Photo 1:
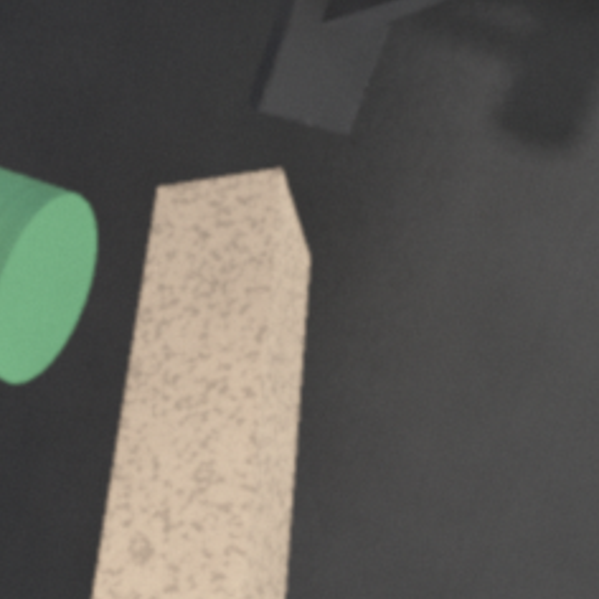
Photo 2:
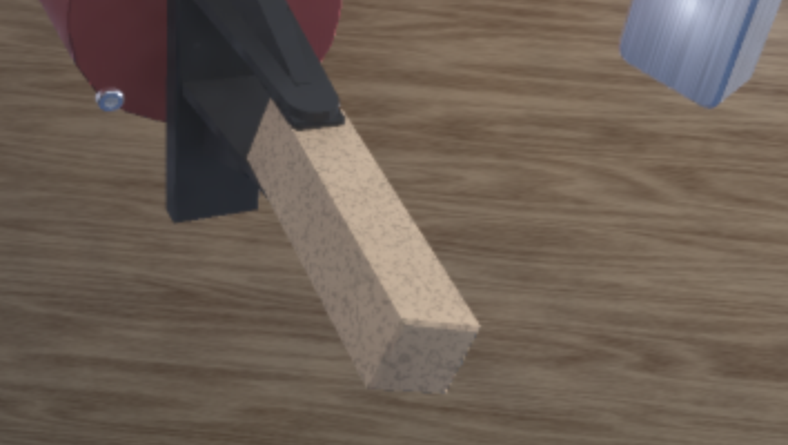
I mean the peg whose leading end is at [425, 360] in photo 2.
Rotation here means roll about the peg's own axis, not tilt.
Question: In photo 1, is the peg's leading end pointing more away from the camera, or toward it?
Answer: away
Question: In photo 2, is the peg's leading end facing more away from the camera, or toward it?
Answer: toward
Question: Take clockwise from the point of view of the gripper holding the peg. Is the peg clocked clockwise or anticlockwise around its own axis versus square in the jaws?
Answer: anticlockwise
